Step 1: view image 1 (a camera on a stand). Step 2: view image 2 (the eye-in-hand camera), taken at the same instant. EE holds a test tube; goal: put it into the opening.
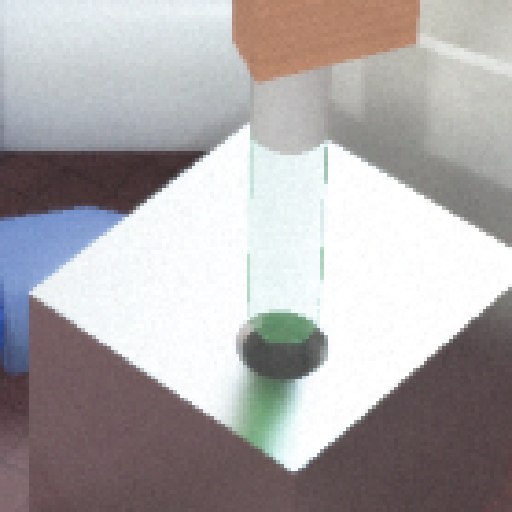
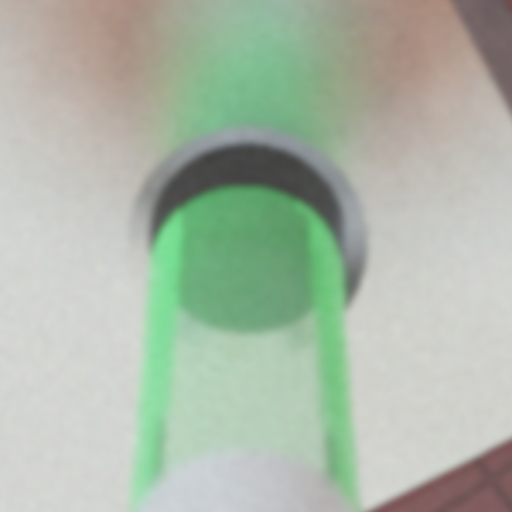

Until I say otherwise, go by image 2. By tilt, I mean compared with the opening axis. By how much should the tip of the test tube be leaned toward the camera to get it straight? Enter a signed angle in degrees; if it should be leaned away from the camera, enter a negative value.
-2°
